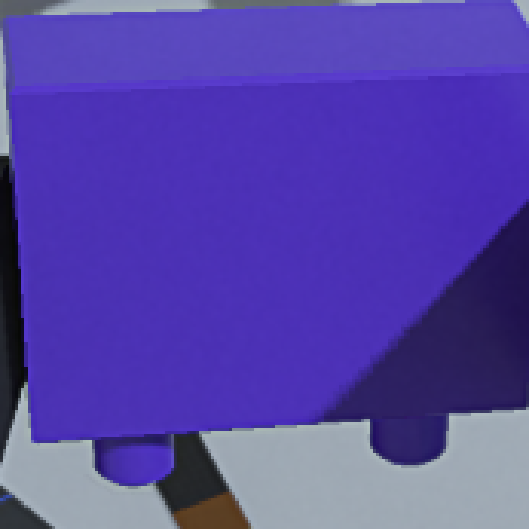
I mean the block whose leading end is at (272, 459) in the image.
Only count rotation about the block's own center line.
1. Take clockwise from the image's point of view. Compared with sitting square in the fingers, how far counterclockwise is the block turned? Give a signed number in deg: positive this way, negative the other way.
9
